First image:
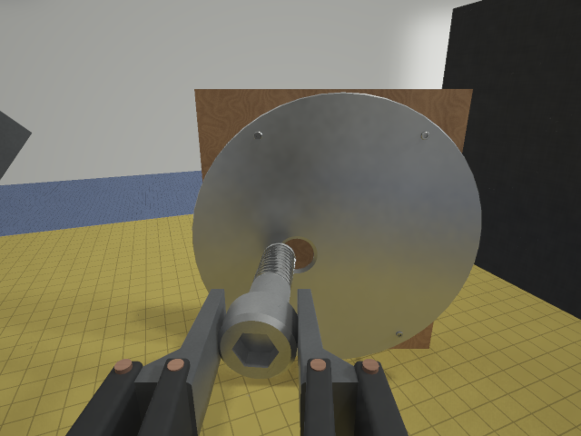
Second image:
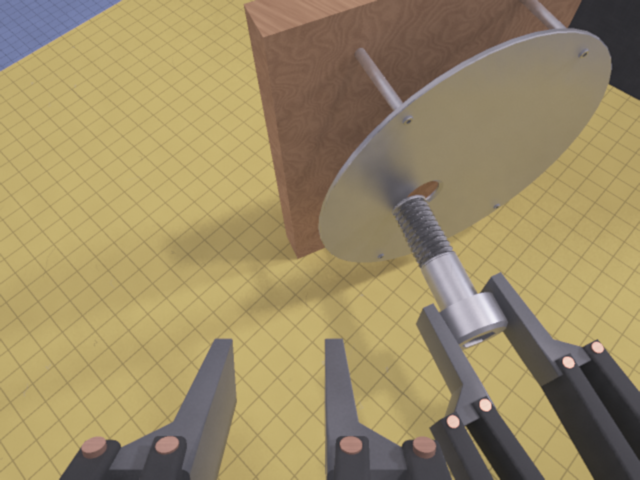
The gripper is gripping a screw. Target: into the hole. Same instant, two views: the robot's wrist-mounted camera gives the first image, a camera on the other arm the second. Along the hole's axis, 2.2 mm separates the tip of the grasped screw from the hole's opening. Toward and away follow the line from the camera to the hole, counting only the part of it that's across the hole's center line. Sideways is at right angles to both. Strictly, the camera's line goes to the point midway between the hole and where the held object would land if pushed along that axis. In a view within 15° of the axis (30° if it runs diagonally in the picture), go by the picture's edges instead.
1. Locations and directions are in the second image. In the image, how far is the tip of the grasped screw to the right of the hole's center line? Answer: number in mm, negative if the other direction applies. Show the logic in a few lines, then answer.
Tip at (408, 205), hole at (423, 195)
Gap along the axis ≈ 2.2 mm
Pushed straight in, it lands at (406, 202)
Its miss has a component of 18.1 px to the left
Scale that way ≈ 1.89 px/mm
Offset = 18.1 / 1.89 = 9.6 mm
Final answer: -9.6
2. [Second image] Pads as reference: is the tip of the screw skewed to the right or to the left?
right
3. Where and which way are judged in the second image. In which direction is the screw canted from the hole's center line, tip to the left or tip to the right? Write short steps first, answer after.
Tip at (408, 205)
50 mm back along its center line: (451, 286)
If it were straight, that would be at (458, 283)
The difference has a component of 8.1 px to the left
At about 2.07 px/mm, that's 8.1 / 2.07 = 3.9 mm
Its tail end leans asin(3.9 / 50) = 4° that way, so its tip points to the right
Final answer: right
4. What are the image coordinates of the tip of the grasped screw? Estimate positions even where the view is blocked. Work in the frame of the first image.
(279, 257)
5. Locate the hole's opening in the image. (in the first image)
(296, 255)
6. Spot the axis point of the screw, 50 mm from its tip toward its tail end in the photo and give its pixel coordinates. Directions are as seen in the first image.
(266, 306)
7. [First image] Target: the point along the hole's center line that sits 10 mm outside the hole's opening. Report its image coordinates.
(297, 262)
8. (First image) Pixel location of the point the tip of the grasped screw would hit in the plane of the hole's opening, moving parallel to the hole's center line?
(279, 255)
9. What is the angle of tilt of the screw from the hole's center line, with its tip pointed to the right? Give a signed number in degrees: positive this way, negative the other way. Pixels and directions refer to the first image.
5
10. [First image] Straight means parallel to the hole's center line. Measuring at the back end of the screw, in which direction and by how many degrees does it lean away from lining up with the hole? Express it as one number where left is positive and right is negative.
+5°
